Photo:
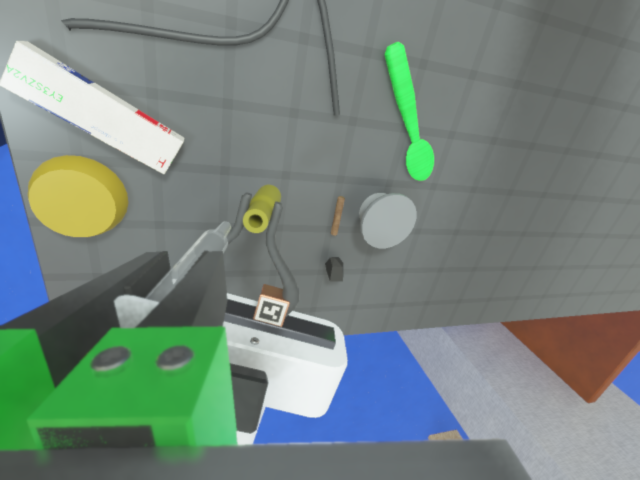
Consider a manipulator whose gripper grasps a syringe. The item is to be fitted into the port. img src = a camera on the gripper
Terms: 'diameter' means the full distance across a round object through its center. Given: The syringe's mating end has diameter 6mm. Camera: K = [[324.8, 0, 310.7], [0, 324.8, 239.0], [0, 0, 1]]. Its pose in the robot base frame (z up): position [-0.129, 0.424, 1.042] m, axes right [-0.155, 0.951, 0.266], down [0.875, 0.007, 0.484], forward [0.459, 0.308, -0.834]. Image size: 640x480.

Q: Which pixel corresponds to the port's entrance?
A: x=255, y=221
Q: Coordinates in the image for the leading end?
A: x=225, y=226
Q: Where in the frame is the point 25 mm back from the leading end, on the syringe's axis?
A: x=210, y=246
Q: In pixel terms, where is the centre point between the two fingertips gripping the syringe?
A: x=189, y=274
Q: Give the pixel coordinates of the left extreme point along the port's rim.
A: x=248, y=221
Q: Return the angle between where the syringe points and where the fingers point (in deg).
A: 0°
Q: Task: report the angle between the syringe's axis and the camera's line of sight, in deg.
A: 22°
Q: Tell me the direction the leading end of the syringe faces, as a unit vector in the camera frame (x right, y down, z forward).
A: [-0.02, -0.34, 0.94]
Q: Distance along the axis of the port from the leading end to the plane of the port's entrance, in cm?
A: 1.77 cm
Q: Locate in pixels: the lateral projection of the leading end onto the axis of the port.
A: x=249, y=232
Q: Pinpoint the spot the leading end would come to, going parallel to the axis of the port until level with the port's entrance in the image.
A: x=234, y=215
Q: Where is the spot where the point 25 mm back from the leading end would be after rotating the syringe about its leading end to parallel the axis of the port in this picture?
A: x=209, y=247
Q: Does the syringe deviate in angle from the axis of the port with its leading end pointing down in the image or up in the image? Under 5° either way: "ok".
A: ok
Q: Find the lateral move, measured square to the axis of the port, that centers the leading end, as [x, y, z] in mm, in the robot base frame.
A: [1.3, 10.1, 3.2]
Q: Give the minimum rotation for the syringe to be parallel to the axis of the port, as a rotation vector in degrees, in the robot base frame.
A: [1, 1, 0]
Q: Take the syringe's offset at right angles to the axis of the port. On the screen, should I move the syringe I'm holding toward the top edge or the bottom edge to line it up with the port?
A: bottom
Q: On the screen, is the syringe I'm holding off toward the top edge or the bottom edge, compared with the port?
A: top
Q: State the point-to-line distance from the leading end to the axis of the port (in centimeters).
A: 1.06 cm
